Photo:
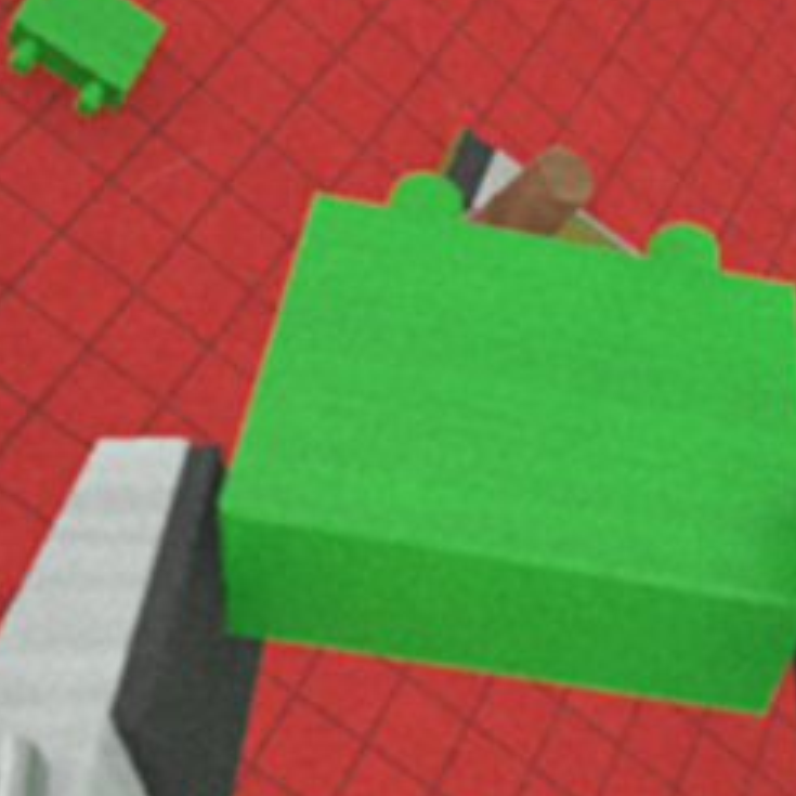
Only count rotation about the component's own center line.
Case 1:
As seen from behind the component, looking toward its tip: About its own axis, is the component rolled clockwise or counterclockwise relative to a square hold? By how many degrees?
Clockwise, 12°

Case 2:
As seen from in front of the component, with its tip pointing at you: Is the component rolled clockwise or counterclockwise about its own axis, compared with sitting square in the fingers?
Counterclockwise

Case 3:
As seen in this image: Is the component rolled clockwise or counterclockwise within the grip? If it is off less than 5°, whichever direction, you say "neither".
Clockwise

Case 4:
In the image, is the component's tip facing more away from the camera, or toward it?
Away

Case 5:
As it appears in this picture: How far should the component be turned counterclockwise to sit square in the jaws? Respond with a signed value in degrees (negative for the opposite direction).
12
